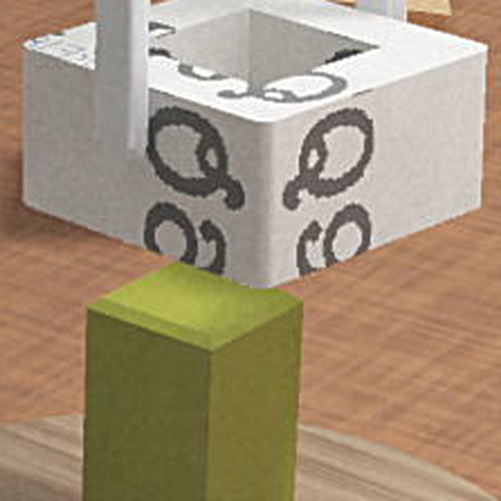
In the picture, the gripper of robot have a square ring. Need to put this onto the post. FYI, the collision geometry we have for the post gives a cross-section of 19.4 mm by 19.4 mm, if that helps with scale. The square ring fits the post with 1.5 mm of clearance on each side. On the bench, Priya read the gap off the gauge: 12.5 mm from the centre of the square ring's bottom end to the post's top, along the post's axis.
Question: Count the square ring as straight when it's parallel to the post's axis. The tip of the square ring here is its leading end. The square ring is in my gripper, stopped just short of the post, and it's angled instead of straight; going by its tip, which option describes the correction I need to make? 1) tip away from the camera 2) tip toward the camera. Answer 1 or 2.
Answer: 1
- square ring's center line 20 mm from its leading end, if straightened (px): [257, 53]
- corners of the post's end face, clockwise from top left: [101, 297], [182, 257], [289, 292], [209, 334]

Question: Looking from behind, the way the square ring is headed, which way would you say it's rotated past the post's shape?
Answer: Clockwise.
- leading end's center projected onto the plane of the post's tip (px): [247, 298]

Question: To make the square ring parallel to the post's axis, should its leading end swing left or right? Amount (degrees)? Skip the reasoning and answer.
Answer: left, 1°
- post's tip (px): [195, 295]
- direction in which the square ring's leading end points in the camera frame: [0.00, 0.96, 0.28]
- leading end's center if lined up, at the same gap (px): [198, 202]

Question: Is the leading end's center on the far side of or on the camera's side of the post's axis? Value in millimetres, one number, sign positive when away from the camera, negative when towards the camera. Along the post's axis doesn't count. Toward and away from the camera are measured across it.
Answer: 0

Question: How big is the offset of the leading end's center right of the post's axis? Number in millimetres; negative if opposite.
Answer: 7

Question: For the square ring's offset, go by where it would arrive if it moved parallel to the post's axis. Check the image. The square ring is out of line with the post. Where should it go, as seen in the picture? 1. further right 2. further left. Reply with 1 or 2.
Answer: 2
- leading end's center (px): [251, 205]

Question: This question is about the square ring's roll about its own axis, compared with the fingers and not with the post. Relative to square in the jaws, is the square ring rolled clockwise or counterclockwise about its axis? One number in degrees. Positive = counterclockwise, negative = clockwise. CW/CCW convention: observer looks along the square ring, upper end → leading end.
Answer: 2
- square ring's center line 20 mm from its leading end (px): [254, 51]
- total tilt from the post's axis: 2°
